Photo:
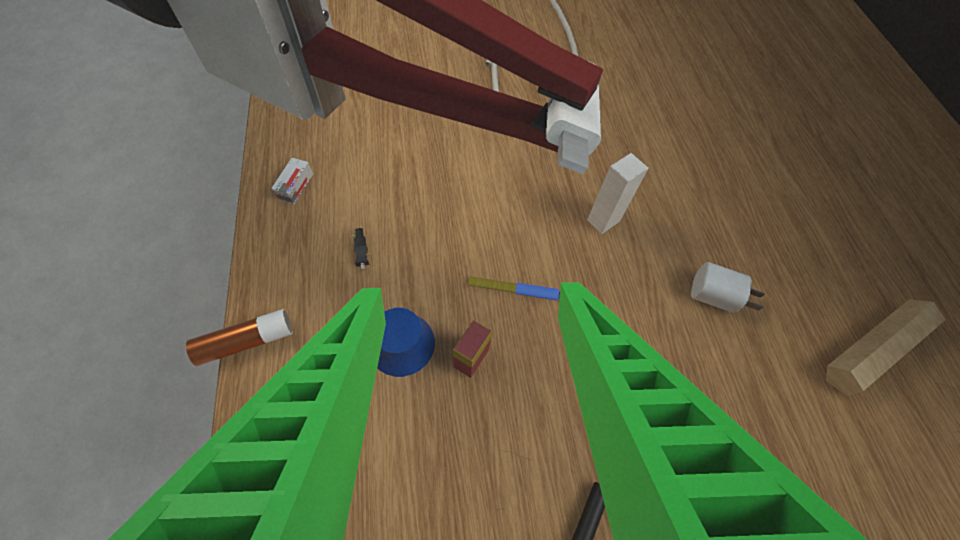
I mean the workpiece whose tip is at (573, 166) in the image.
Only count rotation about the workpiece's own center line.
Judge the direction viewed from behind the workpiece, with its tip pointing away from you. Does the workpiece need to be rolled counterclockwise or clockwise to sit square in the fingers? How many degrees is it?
17 degrees clockwise

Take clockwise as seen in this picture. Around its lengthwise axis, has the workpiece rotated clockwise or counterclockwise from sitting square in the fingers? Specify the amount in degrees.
17 degrees clockwise
